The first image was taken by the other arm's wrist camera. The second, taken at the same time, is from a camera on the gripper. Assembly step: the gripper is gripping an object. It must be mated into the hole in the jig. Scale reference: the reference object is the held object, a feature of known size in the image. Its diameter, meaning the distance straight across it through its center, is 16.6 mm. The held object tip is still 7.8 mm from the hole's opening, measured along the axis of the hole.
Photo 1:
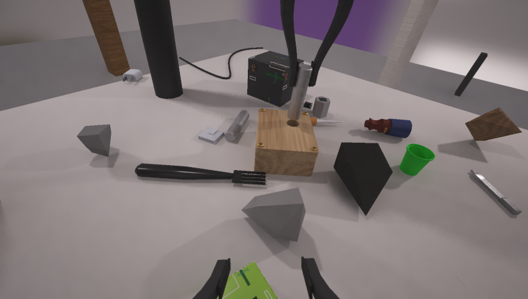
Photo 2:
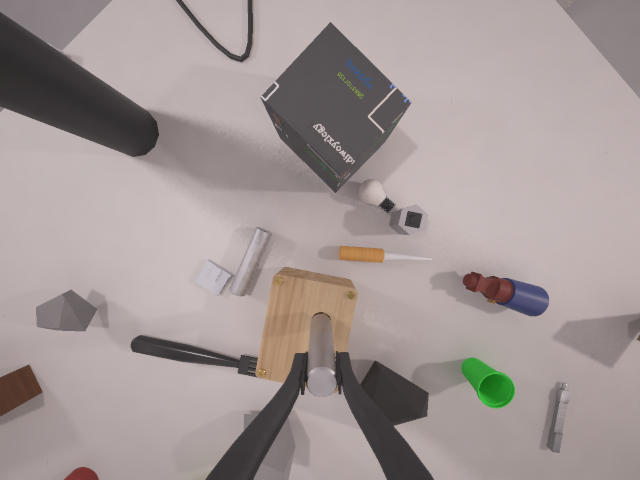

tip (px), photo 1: [293, 117]
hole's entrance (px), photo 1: [292, 123]
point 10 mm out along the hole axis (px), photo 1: [294, 116]
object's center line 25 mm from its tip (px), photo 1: [297, 100]
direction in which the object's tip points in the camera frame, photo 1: [-0.11, 0.74, 0.66]
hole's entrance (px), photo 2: [321, 322]
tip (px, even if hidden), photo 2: [320, 323]
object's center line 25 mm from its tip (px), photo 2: [321, 339]
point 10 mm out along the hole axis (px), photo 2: [320, 327]
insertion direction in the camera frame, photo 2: [0.02, -0.04, 1.00]
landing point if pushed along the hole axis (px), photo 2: [321, 319]
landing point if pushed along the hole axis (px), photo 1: [292, 122]
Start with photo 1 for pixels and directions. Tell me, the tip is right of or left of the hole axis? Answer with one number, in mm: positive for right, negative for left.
-0.8
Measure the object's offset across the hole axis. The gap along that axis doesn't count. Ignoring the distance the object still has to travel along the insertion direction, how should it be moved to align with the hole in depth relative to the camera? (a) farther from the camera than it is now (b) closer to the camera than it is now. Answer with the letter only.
b
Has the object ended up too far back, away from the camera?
Yes
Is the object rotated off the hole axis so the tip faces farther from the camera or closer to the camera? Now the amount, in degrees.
2° farther
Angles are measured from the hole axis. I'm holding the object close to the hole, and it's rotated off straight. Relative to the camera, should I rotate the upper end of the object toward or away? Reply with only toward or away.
away
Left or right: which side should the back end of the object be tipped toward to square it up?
Left
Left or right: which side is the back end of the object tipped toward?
Right
